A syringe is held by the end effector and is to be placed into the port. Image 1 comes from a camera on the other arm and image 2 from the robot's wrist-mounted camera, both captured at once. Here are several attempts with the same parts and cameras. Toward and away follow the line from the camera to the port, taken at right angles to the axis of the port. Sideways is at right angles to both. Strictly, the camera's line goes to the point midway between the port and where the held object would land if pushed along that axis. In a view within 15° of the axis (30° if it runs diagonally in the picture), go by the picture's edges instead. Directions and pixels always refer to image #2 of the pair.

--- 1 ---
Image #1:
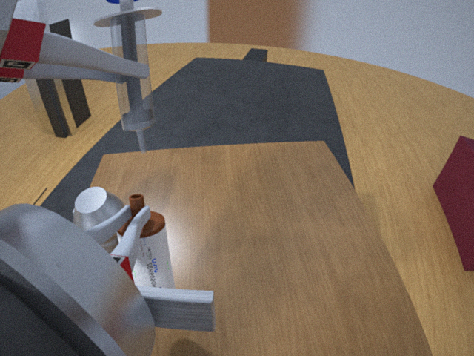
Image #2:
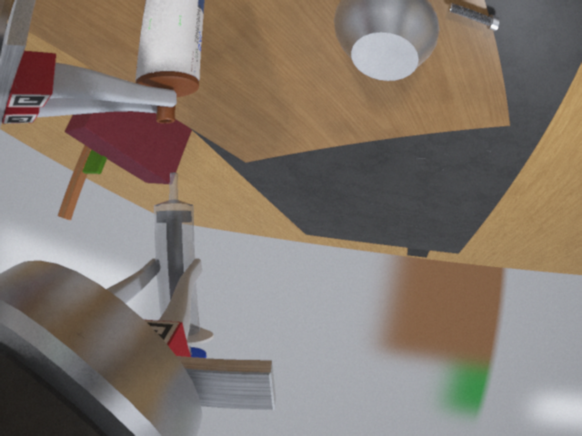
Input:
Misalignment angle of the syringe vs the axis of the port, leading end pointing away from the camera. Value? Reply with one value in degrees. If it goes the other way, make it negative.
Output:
6.5
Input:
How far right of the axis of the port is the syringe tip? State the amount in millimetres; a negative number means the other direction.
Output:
4.7
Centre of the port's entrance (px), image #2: [165, 121]
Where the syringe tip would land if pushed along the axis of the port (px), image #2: [173, 125]

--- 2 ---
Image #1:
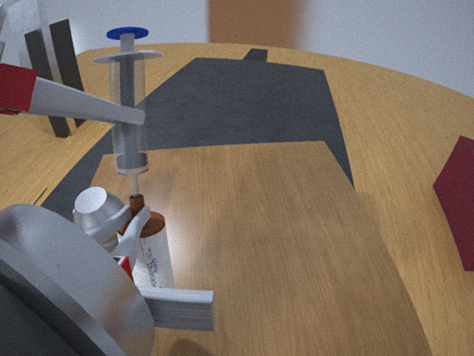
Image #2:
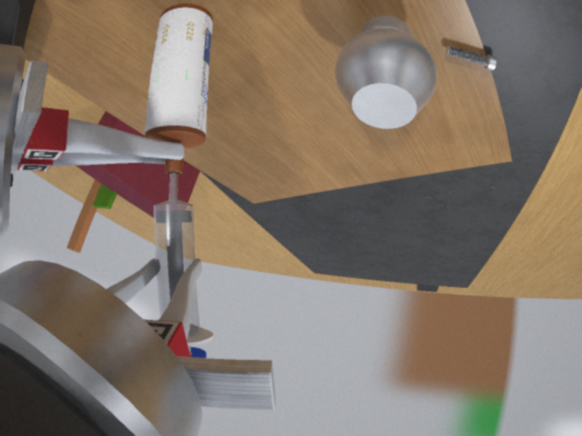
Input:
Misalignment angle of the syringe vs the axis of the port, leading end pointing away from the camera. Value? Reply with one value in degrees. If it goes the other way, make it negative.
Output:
0.0
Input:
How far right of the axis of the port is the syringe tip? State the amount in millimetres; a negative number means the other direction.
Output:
0.0
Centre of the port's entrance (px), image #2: [173, 173]
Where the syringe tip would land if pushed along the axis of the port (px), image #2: [173, 173]

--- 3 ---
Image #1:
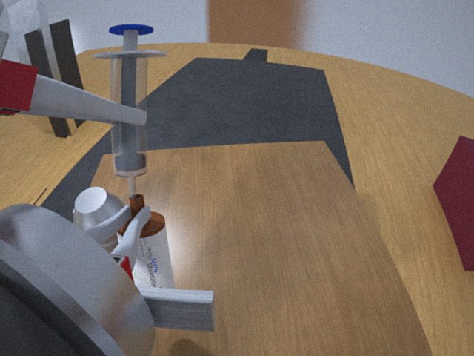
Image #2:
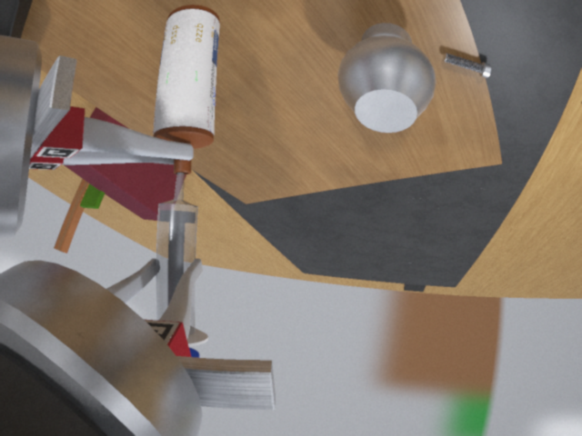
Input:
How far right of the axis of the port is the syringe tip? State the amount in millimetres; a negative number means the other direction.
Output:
-0.8
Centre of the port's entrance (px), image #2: [182, 173]
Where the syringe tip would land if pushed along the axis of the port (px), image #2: [180, 172]
